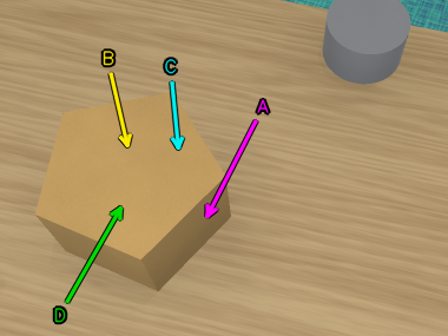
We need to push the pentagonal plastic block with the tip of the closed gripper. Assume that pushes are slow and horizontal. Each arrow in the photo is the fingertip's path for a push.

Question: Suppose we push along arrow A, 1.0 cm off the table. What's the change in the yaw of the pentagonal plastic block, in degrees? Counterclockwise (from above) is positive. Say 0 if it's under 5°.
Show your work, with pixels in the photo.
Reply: The push goes from (255, 121) to (207, 215).
In the photo, it goes mostly down.
The center of mass is at (137, 190). Projected to the push's height, it's at (142, 201).
The push's line passes right of the center of mass.
Pushing down, right of the center of mass, turns it clockwise.
Answer: -16
